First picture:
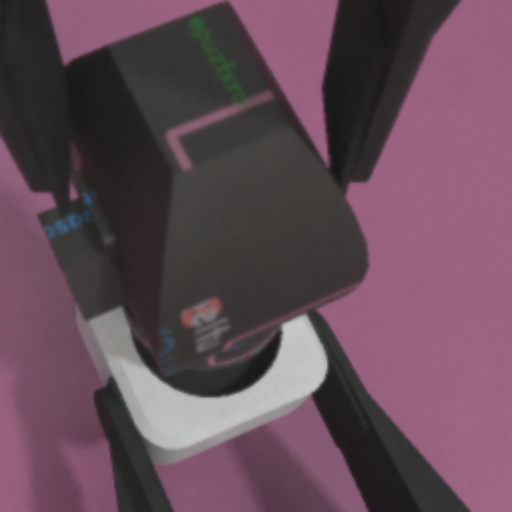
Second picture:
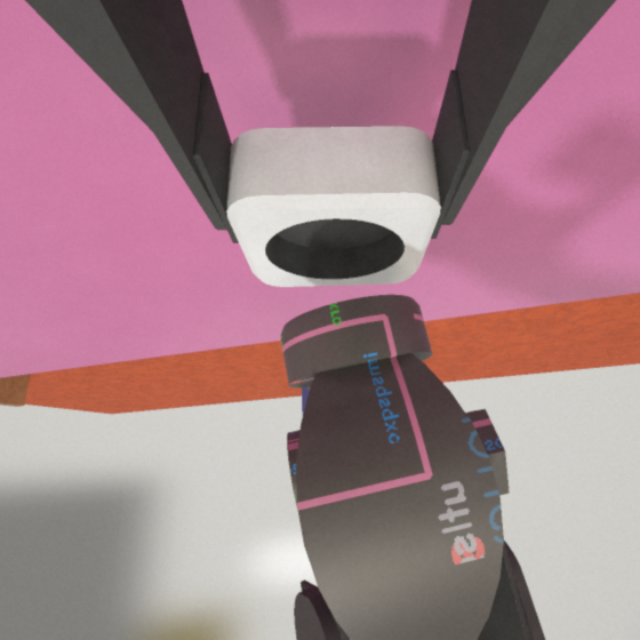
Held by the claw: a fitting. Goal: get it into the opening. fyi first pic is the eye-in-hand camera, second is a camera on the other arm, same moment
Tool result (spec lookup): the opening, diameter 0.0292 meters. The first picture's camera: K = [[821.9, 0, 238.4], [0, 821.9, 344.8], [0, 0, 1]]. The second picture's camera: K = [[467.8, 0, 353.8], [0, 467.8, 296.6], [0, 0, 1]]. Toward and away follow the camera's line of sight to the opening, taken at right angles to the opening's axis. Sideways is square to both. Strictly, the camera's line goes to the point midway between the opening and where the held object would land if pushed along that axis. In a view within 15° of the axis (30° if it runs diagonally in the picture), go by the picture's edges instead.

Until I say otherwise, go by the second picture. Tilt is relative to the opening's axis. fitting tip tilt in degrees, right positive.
-10.0
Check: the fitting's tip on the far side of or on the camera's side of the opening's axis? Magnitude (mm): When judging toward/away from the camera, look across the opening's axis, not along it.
Far side, 1 mm
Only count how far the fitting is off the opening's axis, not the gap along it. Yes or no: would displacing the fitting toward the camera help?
Yes
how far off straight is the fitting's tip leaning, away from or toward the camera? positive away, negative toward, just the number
-4.0°
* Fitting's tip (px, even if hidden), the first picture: [205, 292]
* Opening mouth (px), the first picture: [207, 322]
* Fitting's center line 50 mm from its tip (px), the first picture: [199, 125]
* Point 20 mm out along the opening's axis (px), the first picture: [228, 279]
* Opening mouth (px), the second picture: [335, 253]
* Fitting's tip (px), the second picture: [349, 317]
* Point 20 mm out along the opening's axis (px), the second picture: [337, 345]
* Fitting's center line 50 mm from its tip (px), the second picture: [409, 590]
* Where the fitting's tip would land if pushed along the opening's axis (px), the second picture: [347, 255]
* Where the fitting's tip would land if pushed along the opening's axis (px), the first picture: [192, 321]
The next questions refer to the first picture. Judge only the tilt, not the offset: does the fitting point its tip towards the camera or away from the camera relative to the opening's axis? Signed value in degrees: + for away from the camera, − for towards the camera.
5.0
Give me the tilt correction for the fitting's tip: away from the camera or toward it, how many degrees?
Toward the camera, 5.0°
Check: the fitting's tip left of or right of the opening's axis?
Left
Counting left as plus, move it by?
-3 mm
